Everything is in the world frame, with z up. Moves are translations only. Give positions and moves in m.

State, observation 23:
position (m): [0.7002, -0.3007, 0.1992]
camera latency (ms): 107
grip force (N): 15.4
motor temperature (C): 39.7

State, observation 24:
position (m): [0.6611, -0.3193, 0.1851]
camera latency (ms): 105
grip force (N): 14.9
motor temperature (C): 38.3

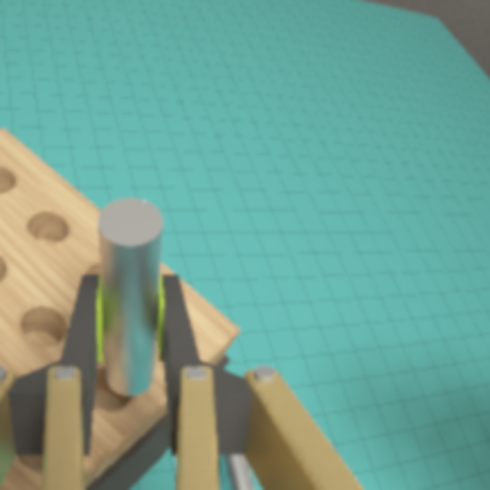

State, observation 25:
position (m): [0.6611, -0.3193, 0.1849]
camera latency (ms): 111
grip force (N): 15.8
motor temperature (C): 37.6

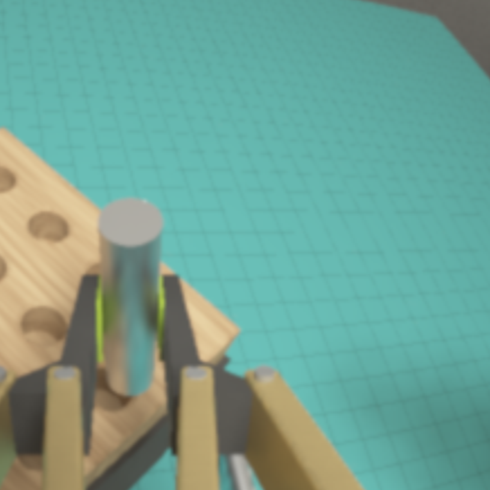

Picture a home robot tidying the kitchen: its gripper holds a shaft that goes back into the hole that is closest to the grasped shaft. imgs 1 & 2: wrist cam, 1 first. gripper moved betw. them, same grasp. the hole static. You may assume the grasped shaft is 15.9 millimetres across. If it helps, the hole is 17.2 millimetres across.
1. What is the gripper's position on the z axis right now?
0.1849
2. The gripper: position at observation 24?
[0.6611, -0.3193, 0.1851]
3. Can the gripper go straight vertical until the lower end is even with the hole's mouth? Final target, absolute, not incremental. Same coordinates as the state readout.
[0.6611, -0.3193, 0.1728]
